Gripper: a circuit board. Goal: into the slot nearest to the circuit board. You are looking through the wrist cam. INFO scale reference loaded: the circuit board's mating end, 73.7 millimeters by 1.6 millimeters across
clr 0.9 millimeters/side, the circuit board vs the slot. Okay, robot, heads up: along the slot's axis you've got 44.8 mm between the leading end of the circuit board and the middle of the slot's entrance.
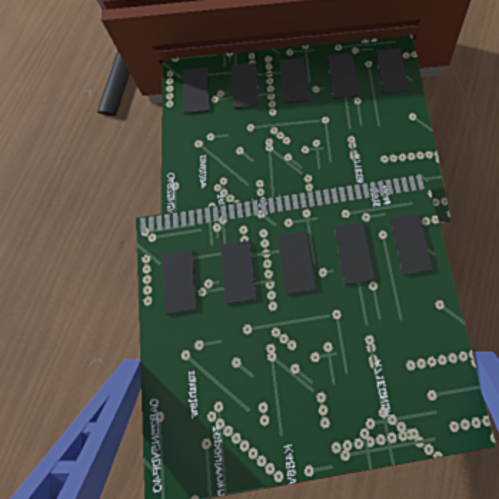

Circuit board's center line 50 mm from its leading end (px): (315, 423)
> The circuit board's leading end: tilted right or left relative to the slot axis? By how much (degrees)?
Left, 3°
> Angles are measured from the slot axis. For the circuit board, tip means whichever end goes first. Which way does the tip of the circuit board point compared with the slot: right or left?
Left
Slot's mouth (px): (286, 35)
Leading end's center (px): (282, 195)
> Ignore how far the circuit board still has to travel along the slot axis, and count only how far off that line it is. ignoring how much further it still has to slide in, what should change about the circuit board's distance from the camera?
make it closer
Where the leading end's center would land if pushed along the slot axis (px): (270, 42)
